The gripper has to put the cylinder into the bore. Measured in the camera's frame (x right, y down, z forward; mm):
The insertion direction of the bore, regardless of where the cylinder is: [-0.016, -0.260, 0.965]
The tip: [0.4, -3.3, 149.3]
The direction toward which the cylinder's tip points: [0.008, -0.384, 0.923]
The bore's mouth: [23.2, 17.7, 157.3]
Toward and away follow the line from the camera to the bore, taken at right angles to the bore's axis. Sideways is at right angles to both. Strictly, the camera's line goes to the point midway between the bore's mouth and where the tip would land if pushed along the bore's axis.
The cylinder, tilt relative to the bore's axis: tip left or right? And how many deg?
right, 3.5°

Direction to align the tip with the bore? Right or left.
right

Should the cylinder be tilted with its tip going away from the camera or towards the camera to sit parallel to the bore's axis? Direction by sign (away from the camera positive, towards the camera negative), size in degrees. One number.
6.8

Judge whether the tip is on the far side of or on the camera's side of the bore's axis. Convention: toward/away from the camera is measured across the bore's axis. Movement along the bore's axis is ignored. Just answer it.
camera's side
